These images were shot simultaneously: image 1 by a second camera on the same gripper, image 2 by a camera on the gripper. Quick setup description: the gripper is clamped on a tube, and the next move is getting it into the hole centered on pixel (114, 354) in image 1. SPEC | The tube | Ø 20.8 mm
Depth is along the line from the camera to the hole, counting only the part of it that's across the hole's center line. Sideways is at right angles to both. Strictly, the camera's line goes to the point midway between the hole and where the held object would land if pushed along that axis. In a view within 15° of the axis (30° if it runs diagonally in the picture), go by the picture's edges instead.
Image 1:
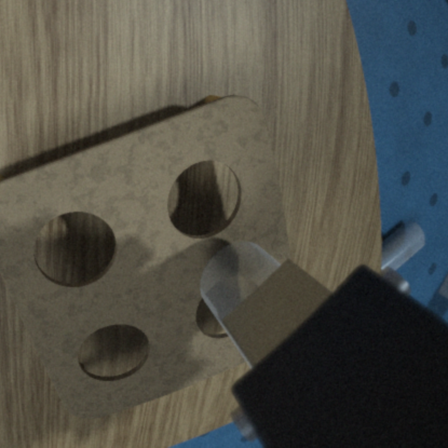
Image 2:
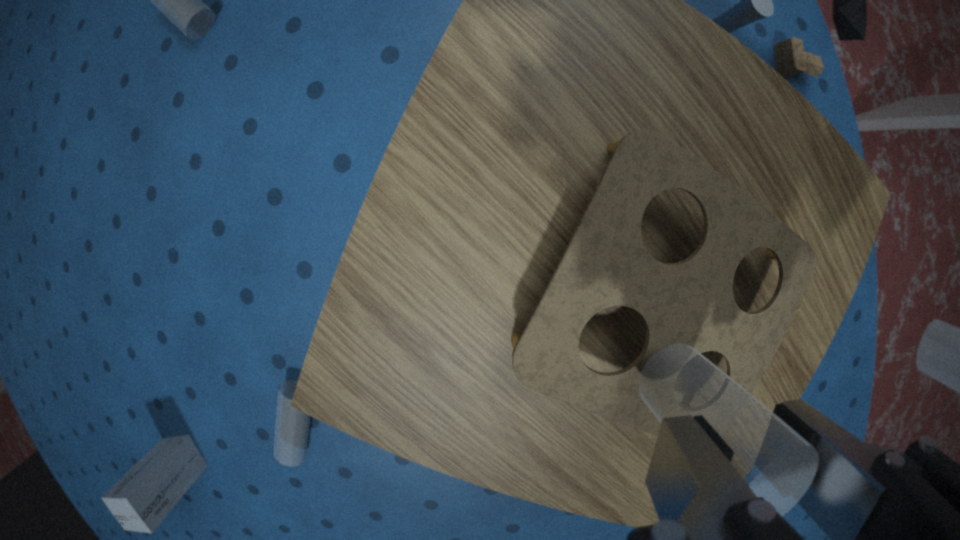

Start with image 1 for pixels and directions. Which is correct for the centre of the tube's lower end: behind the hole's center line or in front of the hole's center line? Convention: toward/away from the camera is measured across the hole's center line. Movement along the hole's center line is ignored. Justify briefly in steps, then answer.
Image 1: tip at (234, 275), hole at (114, 354)
Image 2: tip at (669, 375), hole at (675, 226)
Let g be the gap along the axis, d the offset away from image 1's camera, and s the offset to the right in image 1
s ≈ 40.1 mm
In image 1 it looks -9.0 mm out along the axis: 0.64 g + 0.75 d - 0.18 s = -9.0
In image 2 it looks 10.2 mm out along the axis: 0.47 g - 0.88 d - 0.07 s = 10.2
Solving: g = 8.9 mm, d = -10.0 mm
Final answer: In front
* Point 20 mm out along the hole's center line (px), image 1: (127, 398)
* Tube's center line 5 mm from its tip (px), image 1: (241, 284)
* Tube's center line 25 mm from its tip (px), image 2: (713, 420)
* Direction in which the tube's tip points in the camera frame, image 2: [-0.03, -0.21, 0.98]
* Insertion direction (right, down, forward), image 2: [-0.01, -0.21, 0.98]
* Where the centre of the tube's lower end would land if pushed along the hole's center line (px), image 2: (658, 363)
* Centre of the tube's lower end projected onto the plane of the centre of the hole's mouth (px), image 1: (221, 262)
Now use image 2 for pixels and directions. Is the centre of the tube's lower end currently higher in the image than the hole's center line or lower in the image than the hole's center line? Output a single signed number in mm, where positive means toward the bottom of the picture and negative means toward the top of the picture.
36.4
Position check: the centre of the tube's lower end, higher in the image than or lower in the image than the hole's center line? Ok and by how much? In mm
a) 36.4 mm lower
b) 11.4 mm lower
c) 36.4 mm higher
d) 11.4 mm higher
a
